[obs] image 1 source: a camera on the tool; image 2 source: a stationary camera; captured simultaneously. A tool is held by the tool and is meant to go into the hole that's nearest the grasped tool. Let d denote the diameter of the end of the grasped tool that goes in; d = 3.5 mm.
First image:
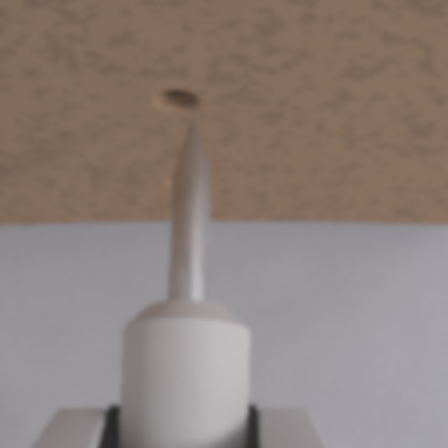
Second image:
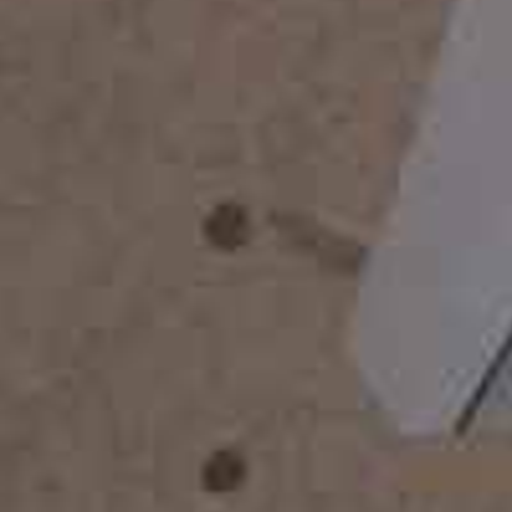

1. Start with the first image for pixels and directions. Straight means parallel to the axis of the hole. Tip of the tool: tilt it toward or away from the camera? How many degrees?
Away, 3.1°
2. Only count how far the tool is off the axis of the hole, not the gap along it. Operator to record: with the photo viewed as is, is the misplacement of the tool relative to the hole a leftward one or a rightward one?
Rightward
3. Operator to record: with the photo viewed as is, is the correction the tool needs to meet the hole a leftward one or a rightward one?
Leftward
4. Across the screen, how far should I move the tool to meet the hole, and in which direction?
1.7 mm to the left
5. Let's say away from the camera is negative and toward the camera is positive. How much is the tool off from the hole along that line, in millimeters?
+1.7 mm
